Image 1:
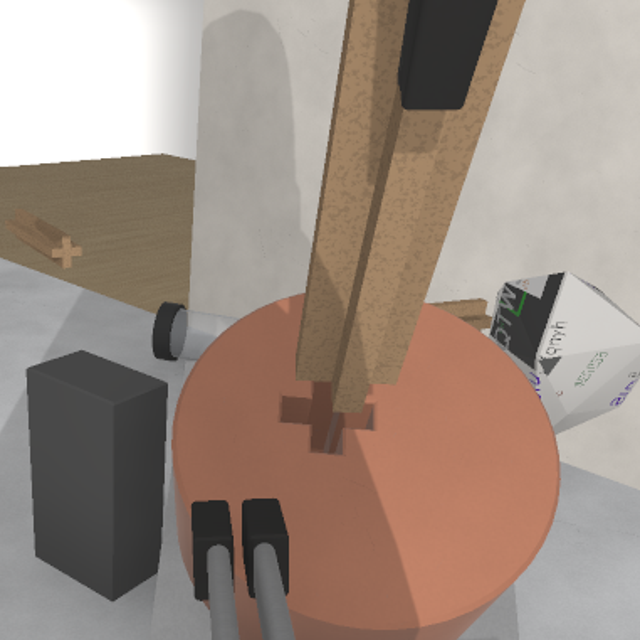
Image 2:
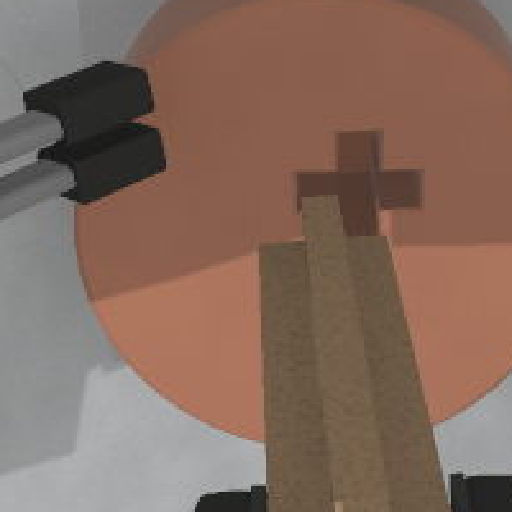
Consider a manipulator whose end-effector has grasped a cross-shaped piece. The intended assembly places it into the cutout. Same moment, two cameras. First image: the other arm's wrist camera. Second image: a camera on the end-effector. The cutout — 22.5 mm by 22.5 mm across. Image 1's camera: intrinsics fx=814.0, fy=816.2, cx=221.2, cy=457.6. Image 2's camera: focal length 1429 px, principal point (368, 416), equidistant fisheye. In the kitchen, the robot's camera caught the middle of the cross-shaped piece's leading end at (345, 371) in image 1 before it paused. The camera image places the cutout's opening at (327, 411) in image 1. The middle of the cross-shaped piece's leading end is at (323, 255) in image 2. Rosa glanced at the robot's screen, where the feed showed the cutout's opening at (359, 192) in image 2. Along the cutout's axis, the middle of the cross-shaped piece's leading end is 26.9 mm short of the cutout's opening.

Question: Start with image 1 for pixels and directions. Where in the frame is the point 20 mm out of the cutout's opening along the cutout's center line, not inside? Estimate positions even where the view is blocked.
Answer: (340, 363)
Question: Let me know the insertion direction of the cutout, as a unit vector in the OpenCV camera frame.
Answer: [-0.02, 0.47, 0.88]
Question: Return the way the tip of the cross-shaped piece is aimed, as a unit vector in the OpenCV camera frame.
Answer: [-0.02, 0.51, 0.86]
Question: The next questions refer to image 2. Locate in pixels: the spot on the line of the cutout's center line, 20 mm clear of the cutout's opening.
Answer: (362, 237)
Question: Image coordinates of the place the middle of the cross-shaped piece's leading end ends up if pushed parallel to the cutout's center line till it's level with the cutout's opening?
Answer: (322, 193)
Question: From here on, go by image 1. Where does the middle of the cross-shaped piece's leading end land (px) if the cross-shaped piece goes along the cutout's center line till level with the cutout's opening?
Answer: (327, 435)
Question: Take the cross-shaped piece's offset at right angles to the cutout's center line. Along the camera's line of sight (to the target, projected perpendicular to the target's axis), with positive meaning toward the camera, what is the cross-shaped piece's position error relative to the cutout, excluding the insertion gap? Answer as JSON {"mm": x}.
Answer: {"mm": 6.5}
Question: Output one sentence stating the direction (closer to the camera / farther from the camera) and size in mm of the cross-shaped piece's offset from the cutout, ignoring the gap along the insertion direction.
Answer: The cross-shaped piece is 6.5 mm closer to the camera.
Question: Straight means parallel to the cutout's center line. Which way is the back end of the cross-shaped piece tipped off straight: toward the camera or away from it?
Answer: The back end is tipped away from the camera.
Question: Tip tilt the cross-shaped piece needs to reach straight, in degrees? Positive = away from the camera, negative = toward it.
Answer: +2°
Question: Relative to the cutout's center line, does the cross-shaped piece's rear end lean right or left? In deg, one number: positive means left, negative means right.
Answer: +1
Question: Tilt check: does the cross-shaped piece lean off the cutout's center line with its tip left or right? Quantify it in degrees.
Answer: right, 1°
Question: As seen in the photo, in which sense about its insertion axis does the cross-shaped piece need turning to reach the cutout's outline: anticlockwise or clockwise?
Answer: clockwise
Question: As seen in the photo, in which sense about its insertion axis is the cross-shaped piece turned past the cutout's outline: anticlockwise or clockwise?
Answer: anticlockwise
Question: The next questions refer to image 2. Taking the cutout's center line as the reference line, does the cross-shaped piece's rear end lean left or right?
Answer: right
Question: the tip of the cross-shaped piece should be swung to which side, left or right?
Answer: right
